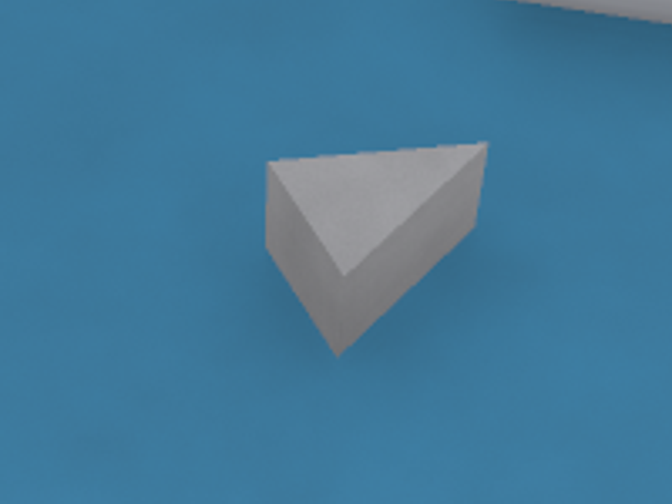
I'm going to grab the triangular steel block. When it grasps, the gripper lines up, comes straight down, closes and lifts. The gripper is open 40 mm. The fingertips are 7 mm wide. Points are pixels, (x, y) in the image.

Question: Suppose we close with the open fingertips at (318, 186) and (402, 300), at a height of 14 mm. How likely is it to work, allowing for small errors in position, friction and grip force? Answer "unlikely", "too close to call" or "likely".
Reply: likely
